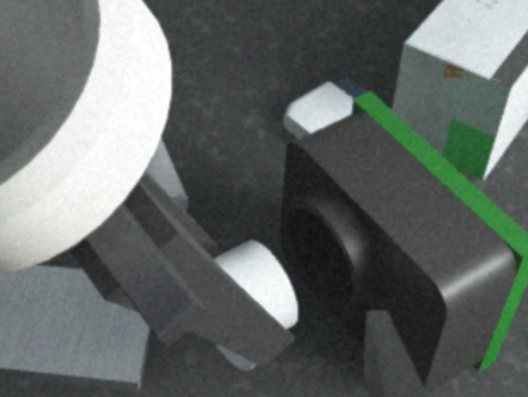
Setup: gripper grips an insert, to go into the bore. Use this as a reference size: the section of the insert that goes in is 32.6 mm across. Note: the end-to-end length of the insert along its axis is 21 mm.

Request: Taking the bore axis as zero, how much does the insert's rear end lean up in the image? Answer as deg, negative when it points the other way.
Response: 0

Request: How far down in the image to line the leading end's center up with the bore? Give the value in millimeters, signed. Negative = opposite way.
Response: 0.0

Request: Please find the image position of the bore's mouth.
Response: (319, 256)

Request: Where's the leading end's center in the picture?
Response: (269, 283)

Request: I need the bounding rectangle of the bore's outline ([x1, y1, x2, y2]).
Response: [287, 207, 352, 305]

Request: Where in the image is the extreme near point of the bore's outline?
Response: (340, 245)

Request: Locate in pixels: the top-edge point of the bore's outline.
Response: (293, 209)

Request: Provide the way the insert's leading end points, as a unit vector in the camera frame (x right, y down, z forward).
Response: [0.82, -0.42, 0.38]

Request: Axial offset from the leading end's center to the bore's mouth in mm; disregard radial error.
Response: 21.1 mm

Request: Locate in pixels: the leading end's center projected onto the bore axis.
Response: (270, 283)

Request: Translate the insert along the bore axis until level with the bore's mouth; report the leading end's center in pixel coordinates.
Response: (319, 257)
